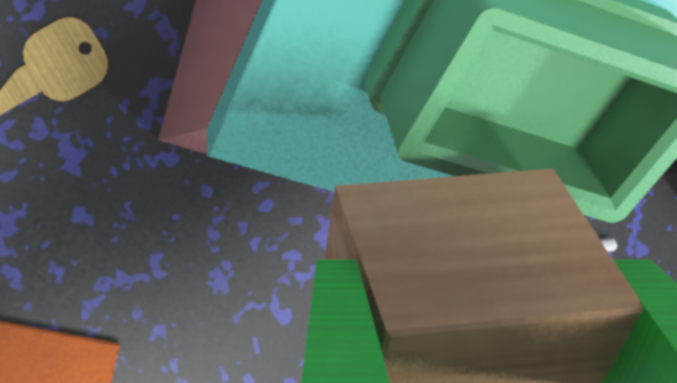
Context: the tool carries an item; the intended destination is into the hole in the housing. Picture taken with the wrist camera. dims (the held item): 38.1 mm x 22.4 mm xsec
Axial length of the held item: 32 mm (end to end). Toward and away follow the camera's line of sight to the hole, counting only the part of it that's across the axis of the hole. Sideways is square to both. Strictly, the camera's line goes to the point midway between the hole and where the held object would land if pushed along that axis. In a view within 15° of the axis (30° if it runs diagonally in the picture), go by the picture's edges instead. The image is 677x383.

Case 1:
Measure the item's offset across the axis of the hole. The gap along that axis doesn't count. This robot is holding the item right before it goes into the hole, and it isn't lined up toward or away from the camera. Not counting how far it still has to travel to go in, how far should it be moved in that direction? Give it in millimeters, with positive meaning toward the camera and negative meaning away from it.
+4.4 mm

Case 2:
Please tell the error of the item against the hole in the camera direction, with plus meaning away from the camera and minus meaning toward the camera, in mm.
+4.4 mm

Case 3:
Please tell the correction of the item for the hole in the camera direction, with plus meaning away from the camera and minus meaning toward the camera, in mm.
-4.4 mm

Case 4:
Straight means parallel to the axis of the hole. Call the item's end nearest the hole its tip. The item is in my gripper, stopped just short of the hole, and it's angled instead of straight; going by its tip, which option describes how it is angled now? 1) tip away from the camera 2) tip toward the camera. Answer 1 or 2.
2

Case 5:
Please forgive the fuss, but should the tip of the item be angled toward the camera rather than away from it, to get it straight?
No

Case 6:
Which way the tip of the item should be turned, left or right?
It should be turned to the right.

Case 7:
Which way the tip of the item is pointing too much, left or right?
It points too much to the left.

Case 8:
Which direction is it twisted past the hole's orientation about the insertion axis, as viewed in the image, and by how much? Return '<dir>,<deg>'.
counterclockwise,19

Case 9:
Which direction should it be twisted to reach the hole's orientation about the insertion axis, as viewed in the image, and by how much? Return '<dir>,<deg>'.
clockwise,19

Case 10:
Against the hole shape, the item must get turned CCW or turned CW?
CW

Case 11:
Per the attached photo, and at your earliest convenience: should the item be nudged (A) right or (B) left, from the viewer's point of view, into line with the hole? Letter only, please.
A

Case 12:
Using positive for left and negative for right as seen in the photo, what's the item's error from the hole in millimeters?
+25.9 mm
